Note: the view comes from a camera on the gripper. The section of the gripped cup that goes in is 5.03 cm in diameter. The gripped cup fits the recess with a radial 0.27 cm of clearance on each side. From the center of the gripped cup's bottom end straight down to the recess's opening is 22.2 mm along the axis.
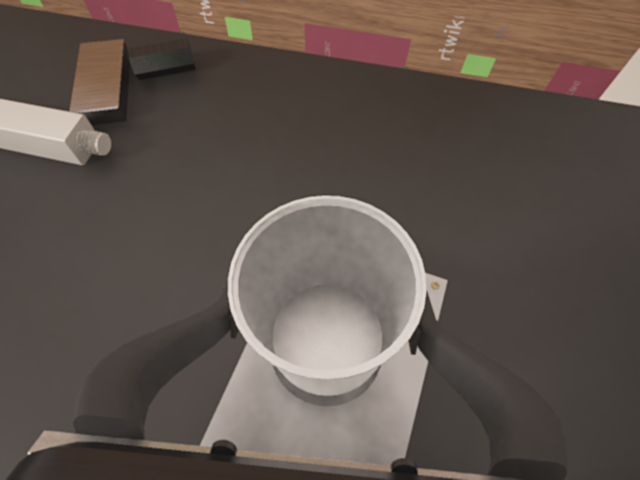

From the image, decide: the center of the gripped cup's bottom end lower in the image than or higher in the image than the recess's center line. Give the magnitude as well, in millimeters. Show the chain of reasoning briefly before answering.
Bottom at (327, 335), recess at (326, 345)
Gap along the axis ≈ 22.2 mm
Pushed straight in, it lands at (325, 347)
Its miss has a component of 2.1 px down in the image
Scale that way ≈ 2.03 px/mm
Offset = 2.1 / 2.03 = 1.0 mm
Final answer: lower, 1.0 mm

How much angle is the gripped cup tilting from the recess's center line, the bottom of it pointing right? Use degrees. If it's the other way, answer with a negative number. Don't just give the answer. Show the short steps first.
Bottom at (327, 335)
50 mm back along its center line: (326, 293)
If it were straight, that would be at (332, 294)
The difference has a component of 5.7 px left
At about 2.98 px/mm, that's 5.7 / 2.98 = 1.9 mm
Its top leans asin(1.9 / 50) = 2° that way, so its bottom points right
Final answer: +2
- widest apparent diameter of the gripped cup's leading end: 113 px
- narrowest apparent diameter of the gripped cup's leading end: 111 px
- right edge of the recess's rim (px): (382, 346)
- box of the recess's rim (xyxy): [270, 293, 382, 406]
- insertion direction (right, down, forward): [-0.01, 0.48, 0.88]
